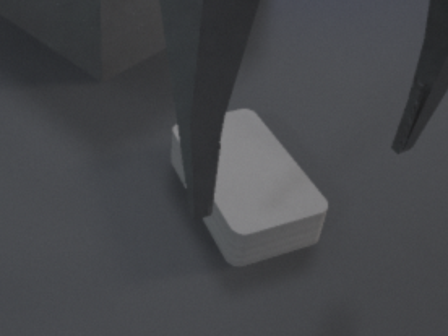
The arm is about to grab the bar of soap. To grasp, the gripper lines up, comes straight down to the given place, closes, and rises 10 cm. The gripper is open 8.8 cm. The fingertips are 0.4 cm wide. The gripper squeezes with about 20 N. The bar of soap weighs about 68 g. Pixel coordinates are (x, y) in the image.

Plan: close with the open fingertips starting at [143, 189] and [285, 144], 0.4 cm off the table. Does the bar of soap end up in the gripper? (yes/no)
yes
